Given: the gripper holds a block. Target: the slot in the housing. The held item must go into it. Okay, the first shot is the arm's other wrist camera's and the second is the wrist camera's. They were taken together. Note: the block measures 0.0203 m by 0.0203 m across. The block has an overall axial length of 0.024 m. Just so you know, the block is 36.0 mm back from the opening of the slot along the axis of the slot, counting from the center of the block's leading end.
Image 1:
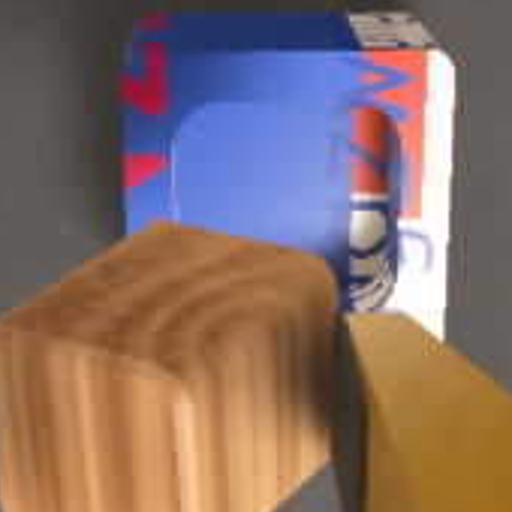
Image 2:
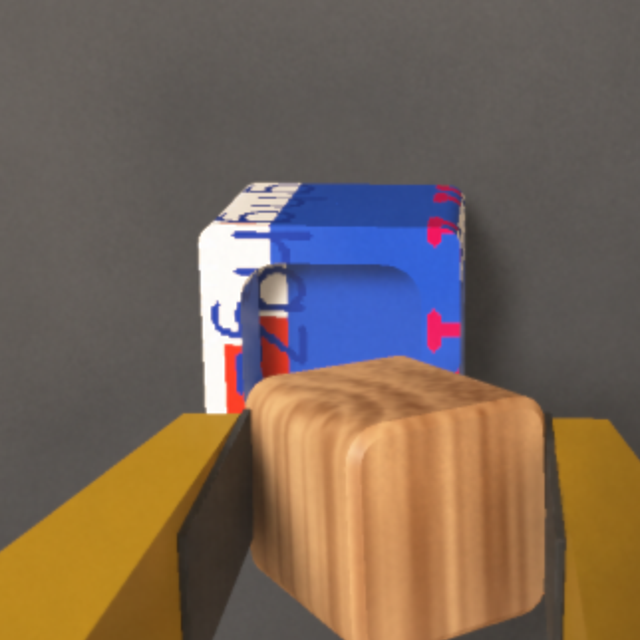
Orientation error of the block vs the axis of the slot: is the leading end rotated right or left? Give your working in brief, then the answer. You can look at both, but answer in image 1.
Leading end at (244, 336)
20 mm back along its center line: (113, 438)
If it were straight, that would be at (251, 419)
The difference has a component of 142.8 px left
At about 12.63 px/mm, that's 142.8 / 12.63 = 11.3 mm
Its rear end leans asin(11.3 / 20) = 34° that way, so its leading end points right
Final answer: Right

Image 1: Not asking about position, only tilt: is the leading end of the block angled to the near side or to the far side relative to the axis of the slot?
Near side

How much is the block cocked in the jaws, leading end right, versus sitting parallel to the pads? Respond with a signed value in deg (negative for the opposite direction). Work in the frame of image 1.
33

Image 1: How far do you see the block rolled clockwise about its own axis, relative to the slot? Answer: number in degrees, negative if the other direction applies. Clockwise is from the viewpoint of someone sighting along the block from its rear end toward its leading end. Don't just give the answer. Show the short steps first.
Across its leading end, its midline runs from (240, 241) to (248, 426)
Matched to the slot, that would run from (240, 241) to (248, 426)
So it's rolled about 0°
Final answer: 0
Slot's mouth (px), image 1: (287, 214)
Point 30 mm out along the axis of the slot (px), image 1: (303, 299)
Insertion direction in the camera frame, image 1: [-0.03, -0.38, 0.92]
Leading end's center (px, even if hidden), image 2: (336, 459)
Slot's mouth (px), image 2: (331, 350)
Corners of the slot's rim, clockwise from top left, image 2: (238, 262), (421, 265), (421, 435), (244, 432)
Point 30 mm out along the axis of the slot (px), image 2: (293, 447)
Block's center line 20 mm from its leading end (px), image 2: (434, 513)
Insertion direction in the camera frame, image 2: [0.00, -0.22, 0.98]
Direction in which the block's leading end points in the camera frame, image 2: [-0.55, -0.04, 0.83]
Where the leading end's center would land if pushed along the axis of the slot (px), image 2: (372, 340)
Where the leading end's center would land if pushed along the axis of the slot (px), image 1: (235, 229)
